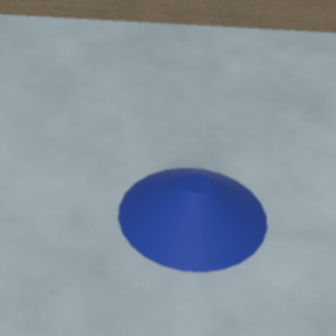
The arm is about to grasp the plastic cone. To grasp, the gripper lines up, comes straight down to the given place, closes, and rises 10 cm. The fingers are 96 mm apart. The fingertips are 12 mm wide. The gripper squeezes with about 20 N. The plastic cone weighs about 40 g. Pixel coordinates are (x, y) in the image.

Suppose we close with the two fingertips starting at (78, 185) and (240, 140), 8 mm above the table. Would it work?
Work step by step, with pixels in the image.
Way in: clear.
Between the pads: nothing. They close 2 mm short of it.
Answer: No.
